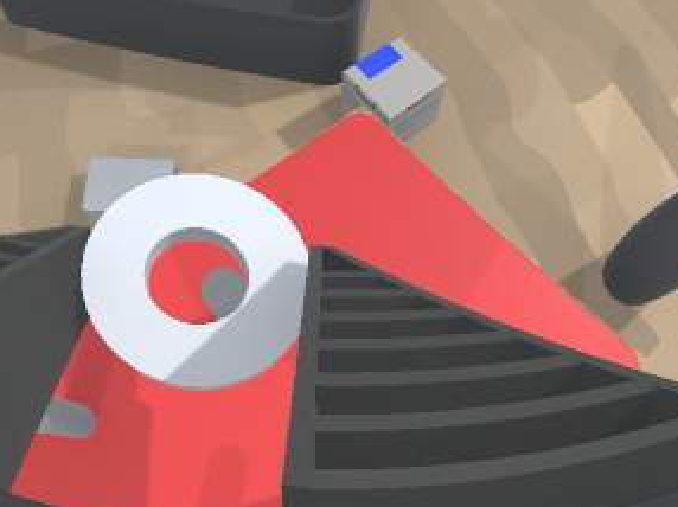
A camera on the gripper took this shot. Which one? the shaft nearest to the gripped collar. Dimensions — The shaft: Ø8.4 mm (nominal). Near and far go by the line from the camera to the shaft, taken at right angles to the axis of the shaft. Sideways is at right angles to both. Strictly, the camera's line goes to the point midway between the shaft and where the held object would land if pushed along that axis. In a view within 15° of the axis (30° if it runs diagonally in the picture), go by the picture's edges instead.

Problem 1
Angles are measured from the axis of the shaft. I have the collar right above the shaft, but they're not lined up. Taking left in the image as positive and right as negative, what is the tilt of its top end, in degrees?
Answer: -8°

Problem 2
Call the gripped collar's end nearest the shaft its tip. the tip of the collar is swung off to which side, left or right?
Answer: left

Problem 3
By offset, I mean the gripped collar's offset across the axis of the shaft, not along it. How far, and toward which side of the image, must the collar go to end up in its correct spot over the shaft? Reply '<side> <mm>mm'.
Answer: right 4mm

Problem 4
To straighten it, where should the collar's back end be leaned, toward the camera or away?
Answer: It should be leaned away from the camera.

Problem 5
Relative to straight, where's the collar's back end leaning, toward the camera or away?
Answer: It's leaning toward the camera.

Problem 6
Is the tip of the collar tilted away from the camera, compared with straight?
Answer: Yes
